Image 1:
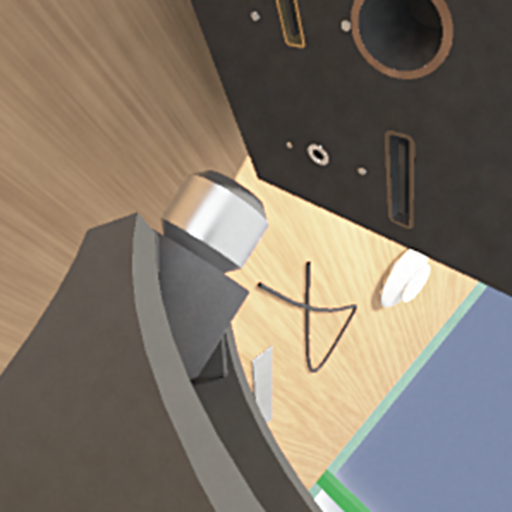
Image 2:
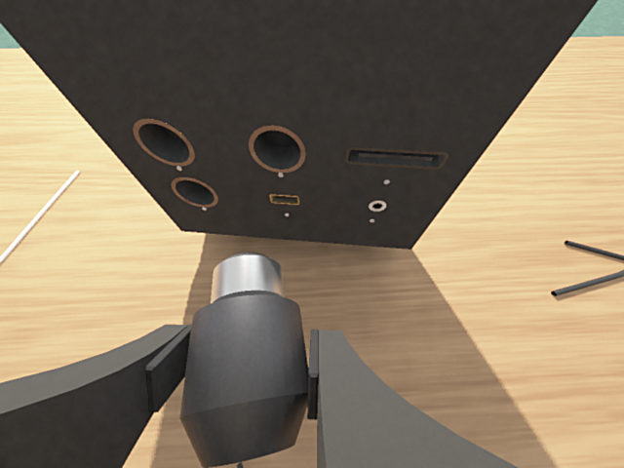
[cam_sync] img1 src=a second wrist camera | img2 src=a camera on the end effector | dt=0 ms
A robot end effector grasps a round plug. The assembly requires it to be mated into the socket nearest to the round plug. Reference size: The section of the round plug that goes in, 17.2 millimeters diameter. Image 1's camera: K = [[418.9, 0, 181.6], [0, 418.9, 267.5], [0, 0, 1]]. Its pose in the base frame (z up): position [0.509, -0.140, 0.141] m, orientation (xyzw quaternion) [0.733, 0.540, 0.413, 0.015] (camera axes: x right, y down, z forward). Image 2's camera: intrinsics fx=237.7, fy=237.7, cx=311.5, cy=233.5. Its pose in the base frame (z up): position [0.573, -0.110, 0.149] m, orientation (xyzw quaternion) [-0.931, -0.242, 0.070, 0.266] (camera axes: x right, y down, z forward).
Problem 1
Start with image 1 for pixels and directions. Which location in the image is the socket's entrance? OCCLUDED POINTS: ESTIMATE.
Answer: [397, 30]
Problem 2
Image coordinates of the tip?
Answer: [234, 189]
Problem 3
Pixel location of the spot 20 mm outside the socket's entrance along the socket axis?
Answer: [329, 96]
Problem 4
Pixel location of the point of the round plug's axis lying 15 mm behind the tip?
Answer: [189, 260]
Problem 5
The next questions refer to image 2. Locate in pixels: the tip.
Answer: [248, 264]
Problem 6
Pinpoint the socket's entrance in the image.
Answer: [277, 151]
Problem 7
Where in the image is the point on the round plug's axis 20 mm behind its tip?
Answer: [249, 343]
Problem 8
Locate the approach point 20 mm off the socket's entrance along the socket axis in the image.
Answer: [267, 192]
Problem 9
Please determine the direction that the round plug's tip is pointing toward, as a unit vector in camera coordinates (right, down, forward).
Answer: [-0.17, -0.79, 0.59]
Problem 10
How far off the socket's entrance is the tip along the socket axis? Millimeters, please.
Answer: 45.8 mm
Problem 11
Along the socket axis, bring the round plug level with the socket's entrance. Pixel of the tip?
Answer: [277, 151]
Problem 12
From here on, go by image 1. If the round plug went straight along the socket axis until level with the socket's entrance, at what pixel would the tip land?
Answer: [397, 30]
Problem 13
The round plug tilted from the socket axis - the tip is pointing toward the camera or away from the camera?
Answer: toward
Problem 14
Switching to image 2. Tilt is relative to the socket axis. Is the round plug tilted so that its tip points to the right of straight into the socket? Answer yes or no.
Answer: no
